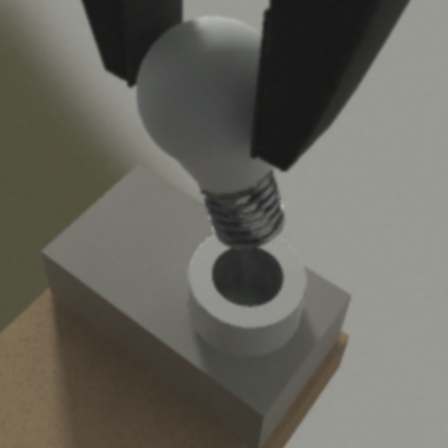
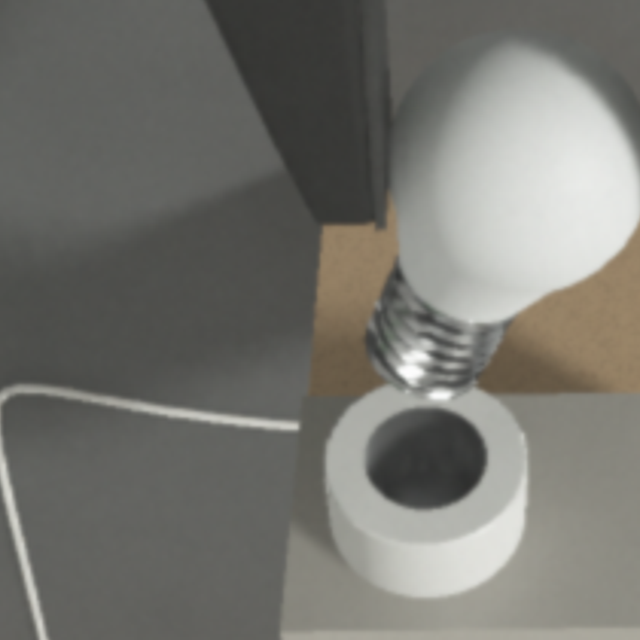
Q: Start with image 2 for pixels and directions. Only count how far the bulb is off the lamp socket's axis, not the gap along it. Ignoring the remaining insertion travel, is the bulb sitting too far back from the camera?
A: Yes.

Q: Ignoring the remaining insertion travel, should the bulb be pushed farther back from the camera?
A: No.

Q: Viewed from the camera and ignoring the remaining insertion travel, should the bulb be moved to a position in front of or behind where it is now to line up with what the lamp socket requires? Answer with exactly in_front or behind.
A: in_front

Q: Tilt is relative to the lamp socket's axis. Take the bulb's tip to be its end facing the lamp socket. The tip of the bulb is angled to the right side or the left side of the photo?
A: It is angled to the left side.

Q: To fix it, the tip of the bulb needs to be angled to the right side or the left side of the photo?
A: It needs to be angled to the right side.
